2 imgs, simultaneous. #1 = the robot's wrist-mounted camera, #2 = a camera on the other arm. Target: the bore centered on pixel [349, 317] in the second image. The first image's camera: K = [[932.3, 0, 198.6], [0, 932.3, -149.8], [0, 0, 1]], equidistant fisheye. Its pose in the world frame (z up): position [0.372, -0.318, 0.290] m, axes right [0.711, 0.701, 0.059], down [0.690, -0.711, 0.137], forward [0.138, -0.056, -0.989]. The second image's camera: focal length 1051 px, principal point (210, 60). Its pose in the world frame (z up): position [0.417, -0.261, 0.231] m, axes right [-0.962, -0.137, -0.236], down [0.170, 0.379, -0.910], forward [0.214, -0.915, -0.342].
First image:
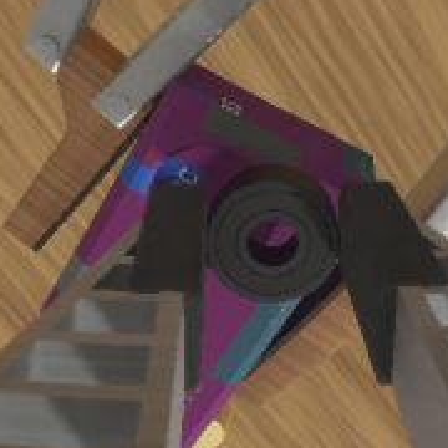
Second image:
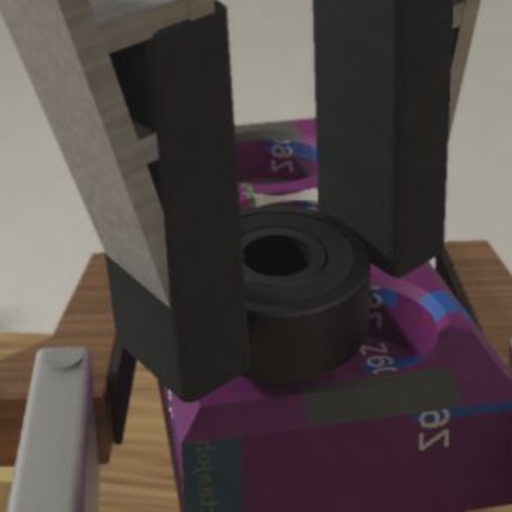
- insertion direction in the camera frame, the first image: [0.13, -0.07, 0.99]
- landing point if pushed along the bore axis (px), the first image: (273, 214)
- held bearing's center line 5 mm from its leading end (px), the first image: (272, 235)
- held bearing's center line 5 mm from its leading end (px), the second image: (277, 282)
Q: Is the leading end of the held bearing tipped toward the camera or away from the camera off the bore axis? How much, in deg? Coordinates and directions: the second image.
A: 7.7 degrees away
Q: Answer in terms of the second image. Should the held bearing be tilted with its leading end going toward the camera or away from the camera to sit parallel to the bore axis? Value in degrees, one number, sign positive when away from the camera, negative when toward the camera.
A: -7.7
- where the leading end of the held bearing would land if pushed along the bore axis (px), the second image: (278, 347)
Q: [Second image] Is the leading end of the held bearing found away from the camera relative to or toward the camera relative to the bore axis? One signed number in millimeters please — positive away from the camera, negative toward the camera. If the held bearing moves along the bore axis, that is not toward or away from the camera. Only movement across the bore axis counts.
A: -6.5
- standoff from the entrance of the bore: 3.7 mm
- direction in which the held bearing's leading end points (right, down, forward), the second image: [0.03, 0.91, 0.42]
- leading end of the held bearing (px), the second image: (277, 319)
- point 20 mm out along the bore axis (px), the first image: (190, 266)
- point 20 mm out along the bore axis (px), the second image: (349, 162)
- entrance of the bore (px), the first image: (207, 207)
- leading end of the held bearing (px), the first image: (271, 224)
